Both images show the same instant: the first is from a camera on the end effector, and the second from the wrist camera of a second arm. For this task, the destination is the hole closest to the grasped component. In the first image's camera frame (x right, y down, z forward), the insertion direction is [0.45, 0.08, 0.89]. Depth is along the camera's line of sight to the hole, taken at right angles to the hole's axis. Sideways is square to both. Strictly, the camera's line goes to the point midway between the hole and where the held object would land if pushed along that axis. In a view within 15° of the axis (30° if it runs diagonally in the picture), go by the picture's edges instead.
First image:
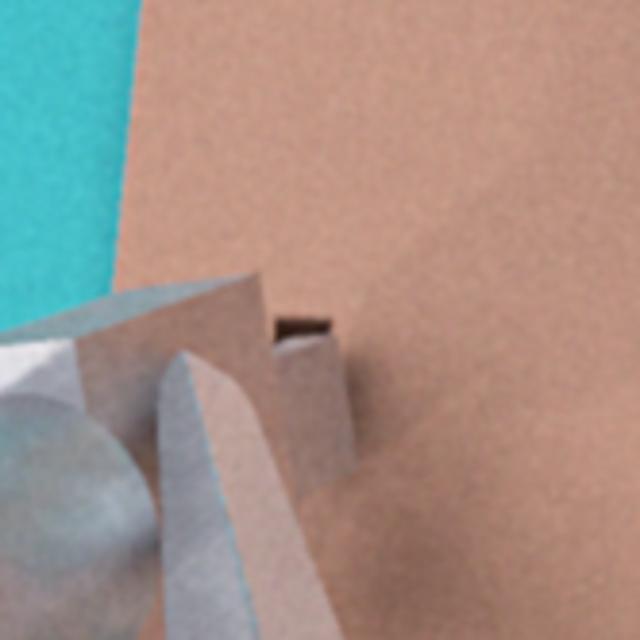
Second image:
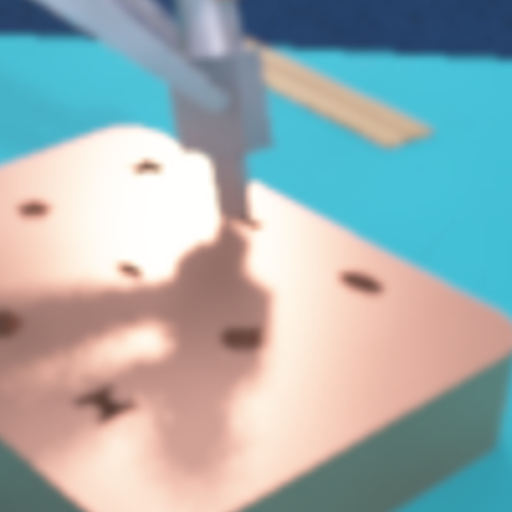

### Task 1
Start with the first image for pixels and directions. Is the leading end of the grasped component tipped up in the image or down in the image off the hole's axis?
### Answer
up
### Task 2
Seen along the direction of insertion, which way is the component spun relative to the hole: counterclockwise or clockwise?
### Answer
It's spun counterclockwise.
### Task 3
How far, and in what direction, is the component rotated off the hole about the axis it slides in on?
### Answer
8 degrees counterclockwise
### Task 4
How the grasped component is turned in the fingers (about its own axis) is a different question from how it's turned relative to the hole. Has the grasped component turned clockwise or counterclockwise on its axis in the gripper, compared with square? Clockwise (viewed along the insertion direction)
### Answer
clockwise
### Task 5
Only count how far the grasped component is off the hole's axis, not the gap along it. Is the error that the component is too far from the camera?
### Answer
No
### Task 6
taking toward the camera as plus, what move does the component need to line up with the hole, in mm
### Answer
-2.8 mm
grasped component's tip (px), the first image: (327, 402)
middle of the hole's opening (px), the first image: (294, 390)
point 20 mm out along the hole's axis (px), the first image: (157, 332)
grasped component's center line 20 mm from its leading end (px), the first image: (161, 479)
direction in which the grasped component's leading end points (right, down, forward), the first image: [0.53, -0.25, 0.81]
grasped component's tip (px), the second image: (234, 216)
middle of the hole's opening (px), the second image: (246, 220)
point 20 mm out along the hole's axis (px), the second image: (251, 130)
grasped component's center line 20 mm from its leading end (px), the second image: (221, 118)
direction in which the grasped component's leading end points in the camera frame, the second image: [0.15, 0.95, 0.28]
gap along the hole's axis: 1.5 mm
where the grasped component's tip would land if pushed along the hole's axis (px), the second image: (234, 223)
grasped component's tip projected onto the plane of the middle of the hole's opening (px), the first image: (336, 406)
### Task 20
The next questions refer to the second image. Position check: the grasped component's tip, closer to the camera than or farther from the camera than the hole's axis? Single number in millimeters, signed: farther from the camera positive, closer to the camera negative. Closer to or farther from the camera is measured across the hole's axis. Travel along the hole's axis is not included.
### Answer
-1.3
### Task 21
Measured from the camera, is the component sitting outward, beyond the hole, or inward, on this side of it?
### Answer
Inward
